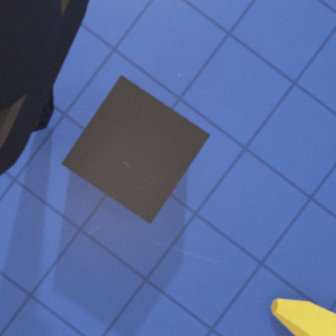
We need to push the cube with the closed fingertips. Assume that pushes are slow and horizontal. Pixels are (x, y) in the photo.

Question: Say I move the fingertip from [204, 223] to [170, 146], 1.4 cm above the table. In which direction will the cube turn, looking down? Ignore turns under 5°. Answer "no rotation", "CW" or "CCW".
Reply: CCW
